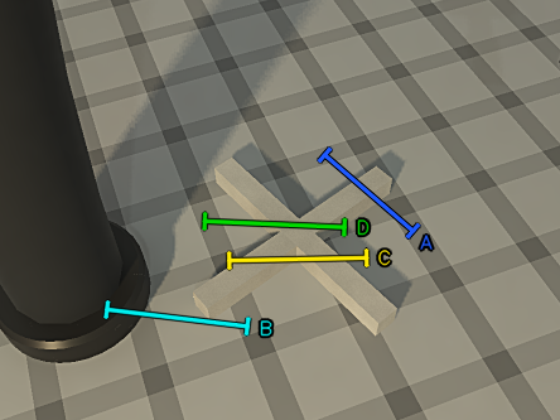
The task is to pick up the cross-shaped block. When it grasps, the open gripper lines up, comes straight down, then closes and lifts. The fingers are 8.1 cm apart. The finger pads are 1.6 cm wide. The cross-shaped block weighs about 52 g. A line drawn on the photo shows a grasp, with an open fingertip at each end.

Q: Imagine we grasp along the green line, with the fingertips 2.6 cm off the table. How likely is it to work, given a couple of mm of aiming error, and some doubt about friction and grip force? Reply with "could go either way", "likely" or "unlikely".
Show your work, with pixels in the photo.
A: Open fingertips: [204, 221] and [344, 227]
Way in: clear.
Between the pads: nothing. They close 1.1 cm short of it.
Answer: unlikely
